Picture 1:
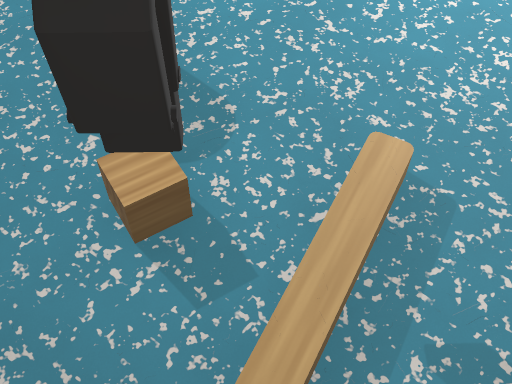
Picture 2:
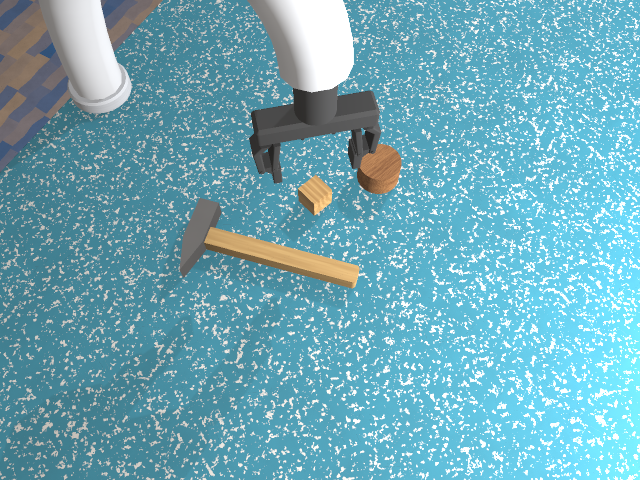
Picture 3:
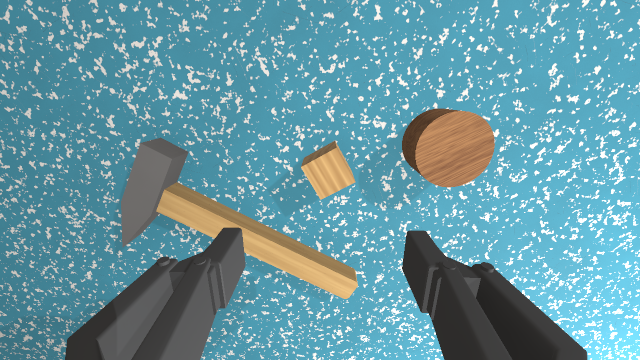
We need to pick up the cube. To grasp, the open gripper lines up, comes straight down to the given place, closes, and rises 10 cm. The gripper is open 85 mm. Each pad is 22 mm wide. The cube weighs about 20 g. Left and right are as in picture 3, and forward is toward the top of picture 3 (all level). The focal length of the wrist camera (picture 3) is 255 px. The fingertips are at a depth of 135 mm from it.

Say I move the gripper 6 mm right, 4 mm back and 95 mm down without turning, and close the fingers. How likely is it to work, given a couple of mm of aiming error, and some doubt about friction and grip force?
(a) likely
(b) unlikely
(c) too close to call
b

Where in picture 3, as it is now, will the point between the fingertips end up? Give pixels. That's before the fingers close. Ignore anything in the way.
(331, 191)
